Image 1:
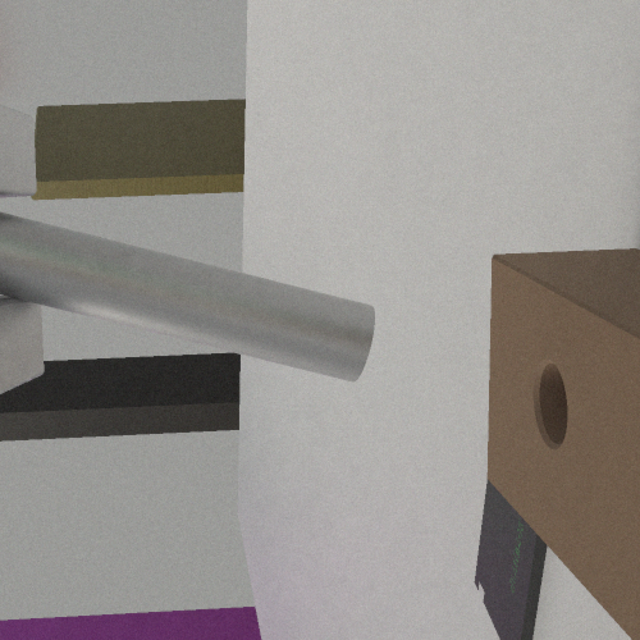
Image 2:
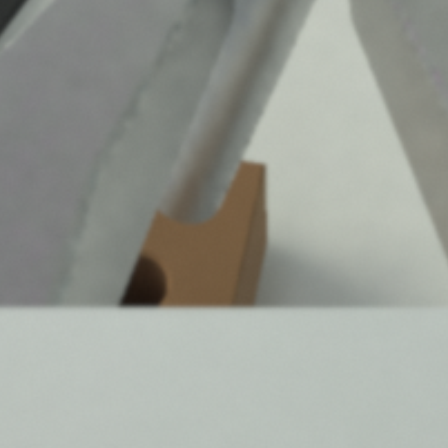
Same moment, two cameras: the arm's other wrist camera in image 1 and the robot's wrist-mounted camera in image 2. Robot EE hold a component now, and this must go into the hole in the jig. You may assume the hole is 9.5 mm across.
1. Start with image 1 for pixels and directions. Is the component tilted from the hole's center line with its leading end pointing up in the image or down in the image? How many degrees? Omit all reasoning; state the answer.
down, 16 degrees
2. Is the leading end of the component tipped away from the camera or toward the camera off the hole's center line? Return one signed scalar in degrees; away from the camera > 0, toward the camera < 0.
+2
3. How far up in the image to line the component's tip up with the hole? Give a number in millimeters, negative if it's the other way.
-8.0
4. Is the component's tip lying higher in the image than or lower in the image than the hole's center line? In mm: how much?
higher, 8.0 mm
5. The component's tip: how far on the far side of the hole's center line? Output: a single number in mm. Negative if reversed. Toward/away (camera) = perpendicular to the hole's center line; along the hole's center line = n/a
-1.8
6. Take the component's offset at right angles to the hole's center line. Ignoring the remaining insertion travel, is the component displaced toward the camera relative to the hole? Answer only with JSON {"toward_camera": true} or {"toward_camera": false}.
{"toward_camera": true}
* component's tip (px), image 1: [361, 343]
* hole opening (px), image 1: [549, 403]
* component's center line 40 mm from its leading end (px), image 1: [27, 259]
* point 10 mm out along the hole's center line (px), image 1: [466, 407]
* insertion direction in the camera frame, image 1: [1.00, -0.04, 0.05]
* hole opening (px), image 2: [131, 284]
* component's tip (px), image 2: [185, 190]
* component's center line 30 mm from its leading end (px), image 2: [251, 39]
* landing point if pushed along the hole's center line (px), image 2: [193, 289]
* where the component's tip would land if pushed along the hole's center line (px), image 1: [549, 335]
